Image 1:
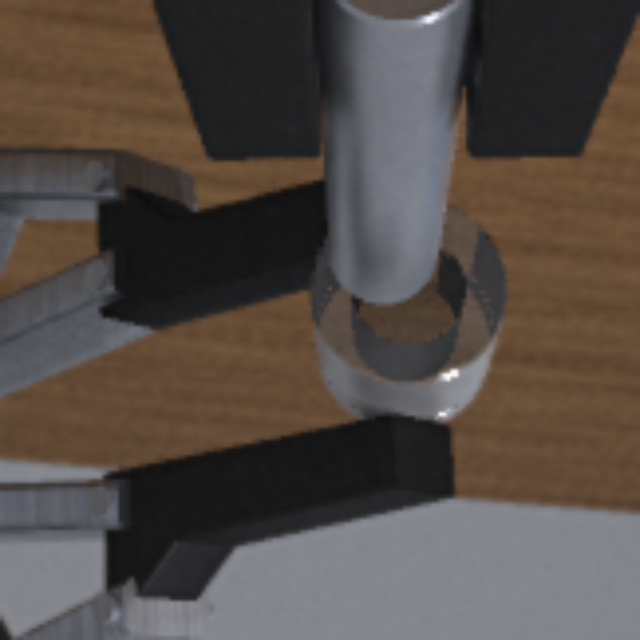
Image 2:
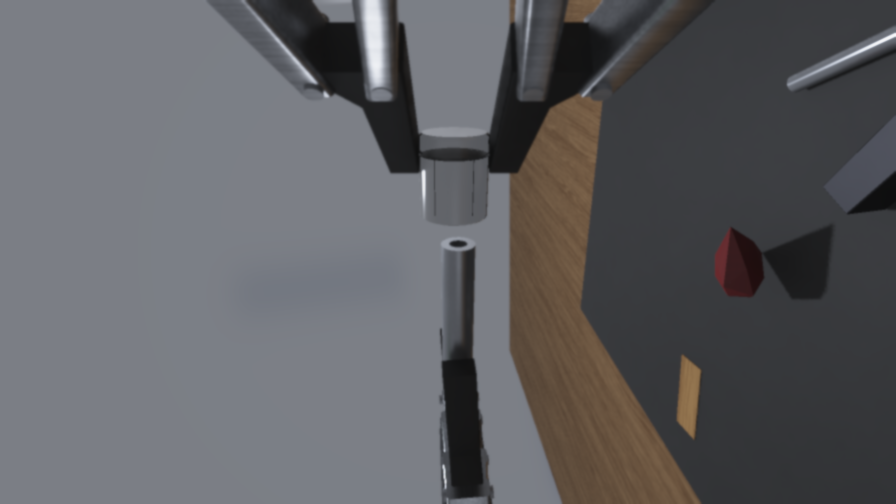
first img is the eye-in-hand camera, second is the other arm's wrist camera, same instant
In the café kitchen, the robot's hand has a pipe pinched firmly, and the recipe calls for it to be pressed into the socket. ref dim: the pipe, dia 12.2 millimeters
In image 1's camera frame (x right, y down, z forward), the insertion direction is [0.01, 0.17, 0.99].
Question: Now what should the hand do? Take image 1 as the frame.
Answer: Shift the pipe 3.1 mm right and 1.3 mm towards the camera. Then push it straight in.
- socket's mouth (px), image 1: (408, 288)
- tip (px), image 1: (383, 251)
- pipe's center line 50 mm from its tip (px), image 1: (393, 66)
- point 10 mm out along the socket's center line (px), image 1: (410, 263)
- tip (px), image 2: (458, 243)
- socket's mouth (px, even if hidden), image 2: (453, 214)
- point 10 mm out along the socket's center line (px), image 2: (453, 240)
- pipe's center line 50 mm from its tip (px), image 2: (457, 357)
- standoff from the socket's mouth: 9.9 mm
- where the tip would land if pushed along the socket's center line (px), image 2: (458, 217)
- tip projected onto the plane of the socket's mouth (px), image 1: (382, 276)
